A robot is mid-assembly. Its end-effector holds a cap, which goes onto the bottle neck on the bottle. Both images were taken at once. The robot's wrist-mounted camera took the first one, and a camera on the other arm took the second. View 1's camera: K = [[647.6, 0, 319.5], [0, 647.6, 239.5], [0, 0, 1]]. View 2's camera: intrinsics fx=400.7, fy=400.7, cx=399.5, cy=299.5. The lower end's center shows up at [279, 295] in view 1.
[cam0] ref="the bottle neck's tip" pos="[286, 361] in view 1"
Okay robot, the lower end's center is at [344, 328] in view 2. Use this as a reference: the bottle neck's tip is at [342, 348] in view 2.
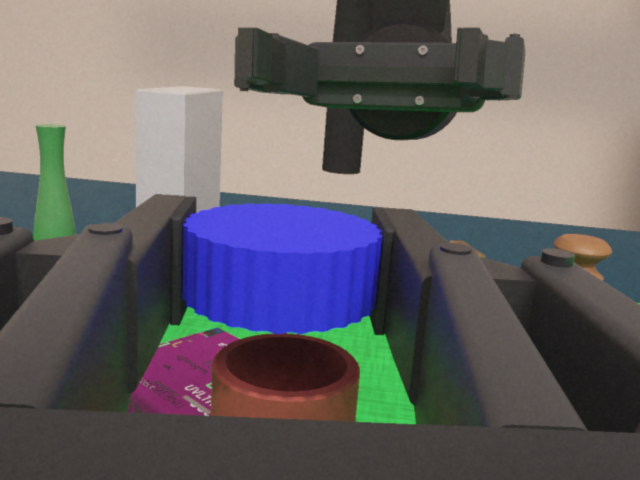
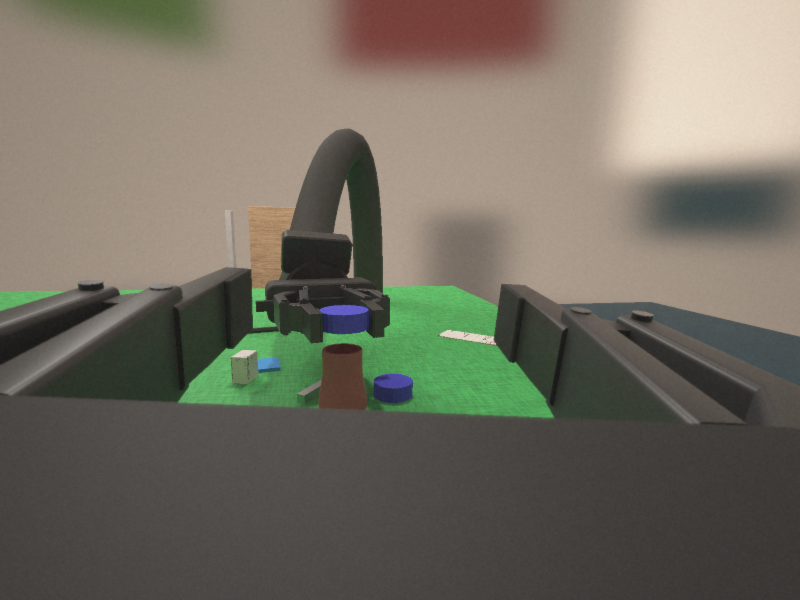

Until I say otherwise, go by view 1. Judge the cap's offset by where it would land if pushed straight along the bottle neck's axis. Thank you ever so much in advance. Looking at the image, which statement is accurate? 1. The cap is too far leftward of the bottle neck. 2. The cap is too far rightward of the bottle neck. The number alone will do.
1
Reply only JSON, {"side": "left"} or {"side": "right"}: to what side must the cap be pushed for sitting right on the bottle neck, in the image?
{"side": "right"}
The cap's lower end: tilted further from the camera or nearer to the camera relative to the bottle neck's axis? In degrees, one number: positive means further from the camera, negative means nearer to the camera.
0
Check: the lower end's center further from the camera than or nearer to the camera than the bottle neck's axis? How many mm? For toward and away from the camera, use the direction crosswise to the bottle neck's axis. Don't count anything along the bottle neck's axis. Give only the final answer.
Nearer, 2.5 mm
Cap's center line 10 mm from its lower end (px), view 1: [282, 244]
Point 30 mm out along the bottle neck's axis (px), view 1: [295, 214]
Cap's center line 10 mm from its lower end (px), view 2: [344, 314]
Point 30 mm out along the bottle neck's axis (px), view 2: [341, 308]
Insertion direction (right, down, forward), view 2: [-0.01, 0.98, 0.18]
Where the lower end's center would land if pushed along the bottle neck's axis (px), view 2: [344, 347]
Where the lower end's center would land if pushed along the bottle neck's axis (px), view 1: [275, 366]
